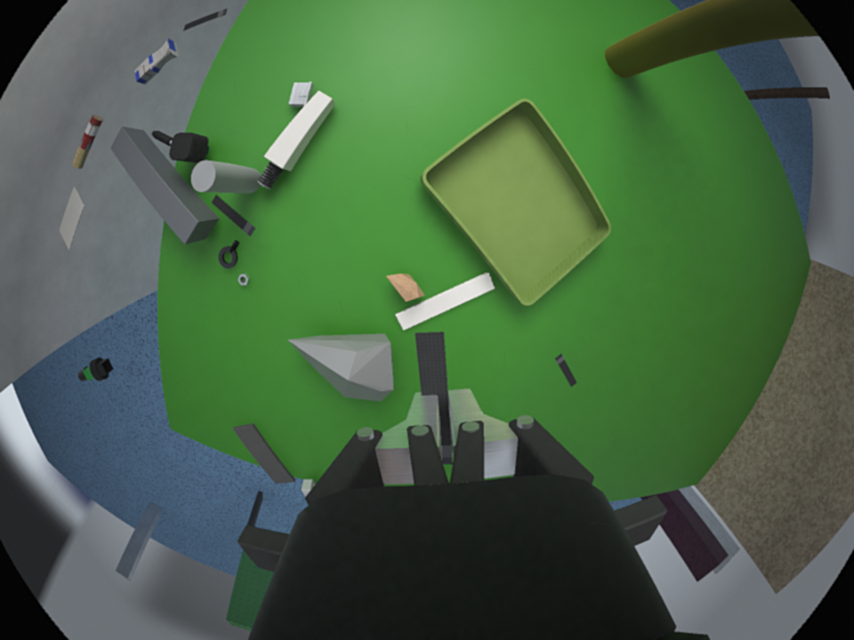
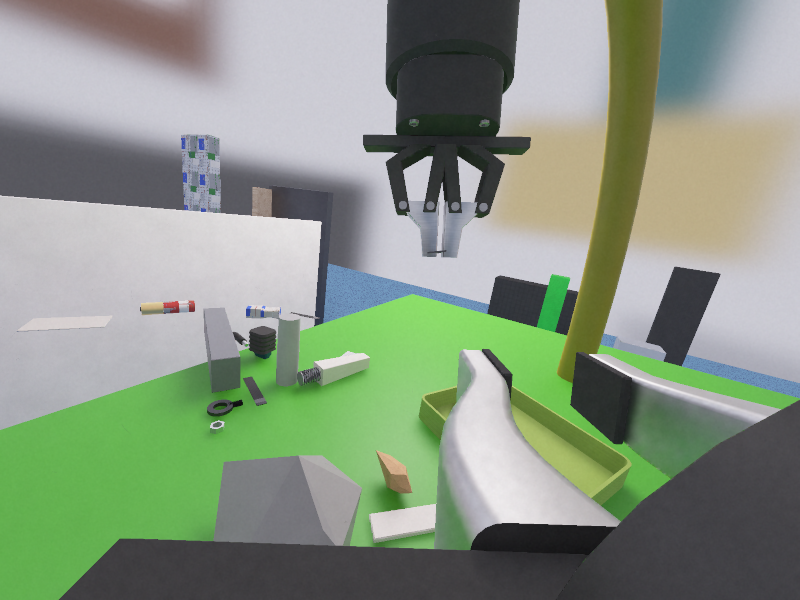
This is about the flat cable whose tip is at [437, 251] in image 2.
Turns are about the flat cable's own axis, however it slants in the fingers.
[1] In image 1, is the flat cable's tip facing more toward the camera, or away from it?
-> away
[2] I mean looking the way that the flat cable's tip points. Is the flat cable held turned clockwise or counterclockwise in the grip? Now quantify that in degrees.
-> 8° clockwise
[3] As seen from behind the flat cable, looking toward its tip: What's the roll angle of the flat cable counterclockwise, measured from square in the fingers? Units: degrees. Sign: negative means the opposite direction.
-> -8
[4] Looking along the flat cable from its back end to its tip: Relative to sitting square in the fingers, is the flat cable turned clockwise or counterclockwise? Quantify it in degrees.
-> 8° clockwise
